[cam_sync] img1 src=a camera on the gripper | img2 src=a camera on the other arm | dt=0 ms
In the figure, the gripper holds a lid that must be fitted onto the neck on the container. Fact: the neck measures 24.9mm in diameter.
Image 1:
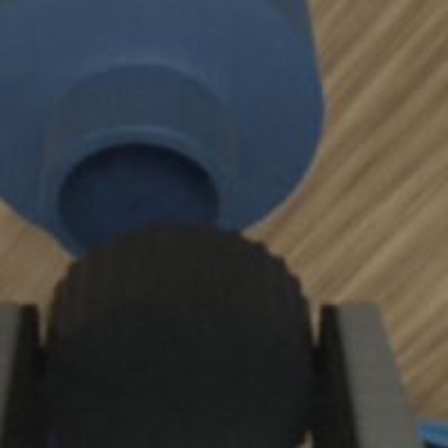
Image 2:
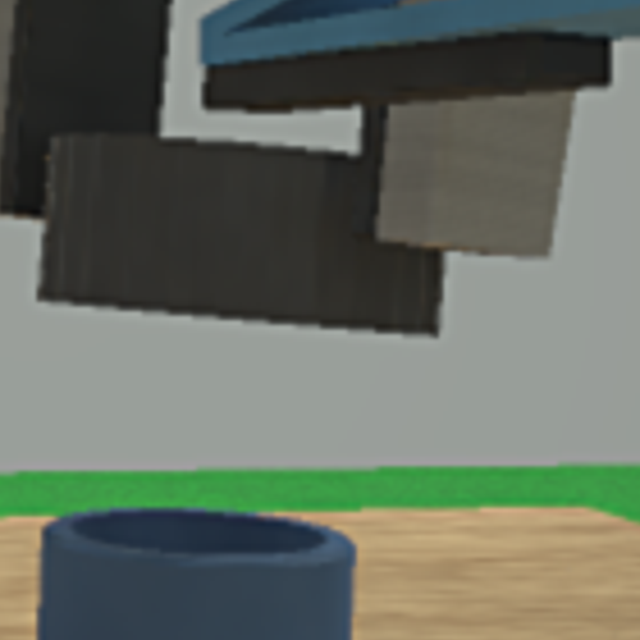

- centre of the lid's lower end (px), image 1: x=179, y=326
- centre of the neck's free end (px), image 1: x=138, y=207
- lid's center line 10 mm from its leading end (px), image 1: x=179, y=387
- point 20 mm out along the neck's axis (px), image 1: x=135, y=322
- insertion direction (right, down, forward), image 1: [0.00, -0.66, 0.75]
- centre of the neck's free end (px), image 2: x=198, y=531
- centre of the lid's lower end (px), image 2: x=236, y=319
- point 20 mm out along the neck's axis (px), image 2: x=209, y=279
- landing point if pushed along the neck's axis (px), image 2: x=226, y=545
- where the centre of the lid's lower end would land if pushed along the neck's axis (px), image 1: x=178, y=227
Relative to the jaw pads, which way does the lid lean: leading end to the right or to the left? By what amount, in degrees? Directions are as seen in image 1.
0°
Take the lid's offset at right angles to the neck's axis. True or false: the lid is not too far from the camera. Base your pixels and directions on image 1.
False
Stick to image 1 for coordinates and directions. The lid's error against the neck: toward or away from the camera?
Away
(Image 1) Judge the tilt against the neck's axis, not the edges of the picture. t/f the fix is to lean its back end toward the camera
false
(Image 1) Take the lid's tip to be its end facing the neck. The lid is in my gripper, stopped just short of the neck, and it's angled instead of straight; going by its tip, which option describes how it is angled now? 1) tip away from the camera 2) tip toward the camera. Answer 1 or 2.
1
